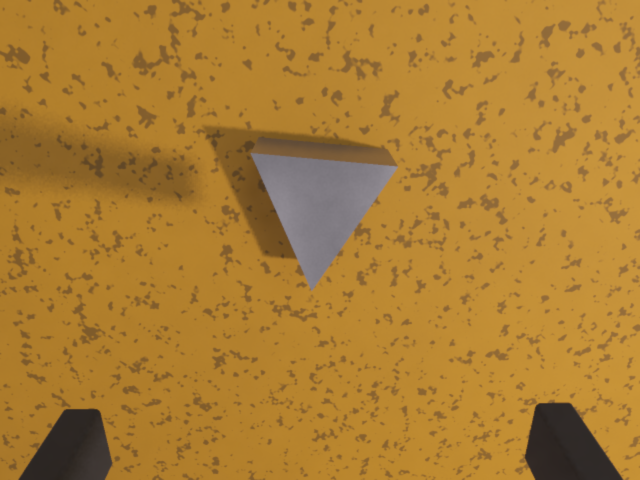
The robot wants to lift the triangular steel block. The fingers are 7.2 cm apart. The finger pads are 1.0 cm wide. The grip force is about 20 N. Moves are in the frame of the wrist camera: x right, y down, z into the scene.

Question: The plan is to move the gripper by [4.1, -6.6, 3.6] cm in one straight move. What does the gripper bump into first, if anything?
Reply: Nothing
